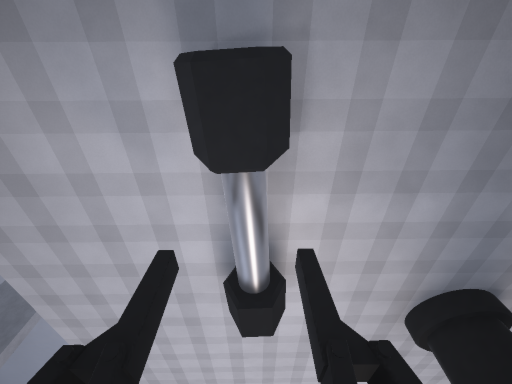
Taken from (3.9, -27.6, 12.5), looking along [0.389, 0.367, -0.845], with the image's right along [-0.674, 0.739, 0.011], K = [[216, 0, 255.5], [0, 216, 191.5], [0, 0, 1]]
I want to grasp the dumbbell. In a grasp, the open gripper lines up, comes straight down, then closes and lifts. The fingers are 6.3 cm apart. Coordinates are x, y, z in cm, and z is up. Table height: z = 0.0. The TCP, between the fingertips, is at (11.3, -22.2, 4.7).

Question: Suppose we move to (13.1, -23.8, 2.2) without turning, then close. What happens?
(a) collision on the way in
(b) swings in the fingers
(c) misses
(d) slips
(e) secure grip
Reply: a

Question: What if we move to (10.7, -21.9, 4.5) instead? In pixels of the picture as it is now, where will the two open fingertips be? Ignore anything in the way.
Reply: (187, 253) and (306, 251)

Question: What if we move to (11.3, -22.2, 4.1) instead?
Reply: (179, 251) and (294, 250)
